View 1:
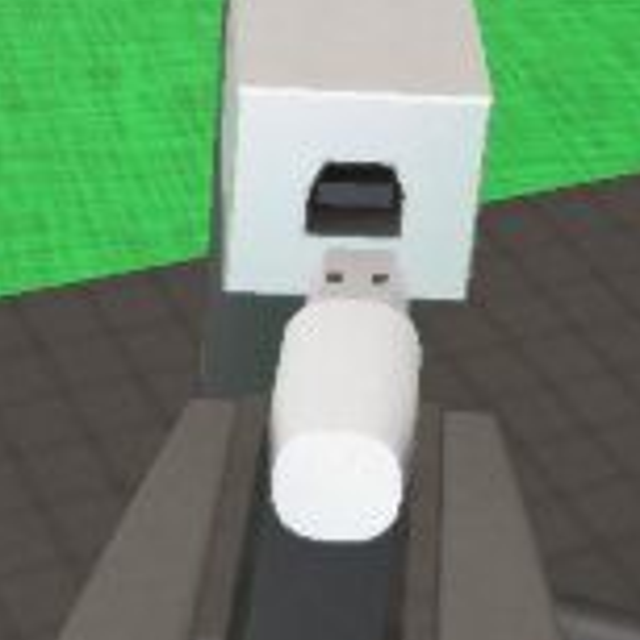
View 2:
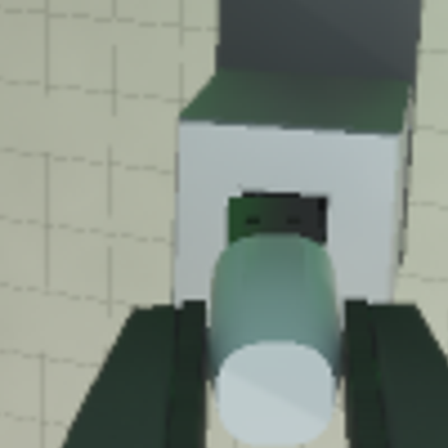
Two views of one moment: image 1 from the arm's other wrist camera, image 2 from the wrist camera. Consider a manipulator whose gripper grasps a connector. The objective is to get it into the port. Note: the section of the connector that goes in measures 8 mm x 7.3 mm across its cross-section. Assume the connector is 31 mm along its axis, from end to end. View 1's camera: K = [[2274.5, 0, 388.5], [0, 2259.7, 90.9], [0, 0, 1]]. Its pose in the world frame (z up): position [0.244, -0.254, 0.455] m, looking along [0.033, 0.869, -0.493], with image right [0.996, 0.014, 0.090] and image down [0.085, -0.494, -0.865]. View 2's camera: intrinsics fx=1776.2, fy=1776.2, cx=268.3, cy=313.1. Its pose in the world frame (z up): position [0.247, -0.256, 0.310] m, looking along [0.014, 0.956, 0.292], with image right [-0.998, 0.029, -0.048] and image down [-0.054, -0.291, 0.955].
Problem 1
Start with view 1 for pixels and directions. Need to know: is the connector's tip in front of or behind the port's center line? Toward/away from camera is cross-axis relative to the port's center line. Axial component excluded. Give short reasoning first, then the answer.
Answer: View 1: leading end at (359, 287), port at (355, 199)
View 2: leading end at (273, 234), port at (283, 231)
Let g be the gap along the axis, d the offset away from view 1's camera, and s the offset to the right in view 1
s ≈ -0.4 mm
In view 1 it looks 7.2 mm out along the axis: 0.54 g + 0.84 d = 7.2
In view 2 it looks 0.6 mm out along the axis: 0.26 g - 0.85 d + 0.45 s = 0.6
Solving: g = 10.0 mm, d = 2.1 mm
So: Behind
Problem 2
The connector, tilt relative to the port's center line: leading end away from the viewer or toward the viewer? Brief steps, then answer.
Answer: Leading end at (359, 287)
30 mm back along its center line: (337, 479)
If it were straight, that would be at (382, 532)
The difference has a component of 52.3 px toward the viewer
At about 11.07 px/mm, that's 52.3 / 11.07 = 4.7 mm
Its back end leans asin(4.7 / 30) = 9° that way, so its leading end points away from the viewer
So: Away
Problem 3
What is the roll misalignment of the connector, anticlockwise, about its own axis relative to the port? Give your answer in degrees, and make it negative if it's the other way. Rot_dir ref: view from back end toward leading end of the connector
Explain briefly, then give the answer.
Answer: Across its leading end, its midline runs from (310, 285) to (408, 290)
Matched to the port, that would run from (310, 283) to (408, 292)
So it's rolled about 3° anticlockwise
So: 3
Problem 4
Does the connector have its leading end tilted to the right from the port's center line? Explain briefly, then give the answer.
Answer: Leading end at (359, 287)
30 mm back along its center line: (337, 479)
If it were straight, that would be at (382, 532)
The difference has a component of 39.6 px to the left
At about 14.41 px/mm, that's 39.6 / 14.41 = 2.7 mm
Its back end leans asin(2.7 / 30) = 5° that way, so its leading end points to the right
So: Yes
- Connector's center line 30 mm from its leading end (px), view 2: (275, 389)
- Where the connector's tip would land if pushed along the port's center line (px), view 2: (284, 209)
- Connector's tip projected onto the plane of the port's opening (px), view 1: (353, 221)
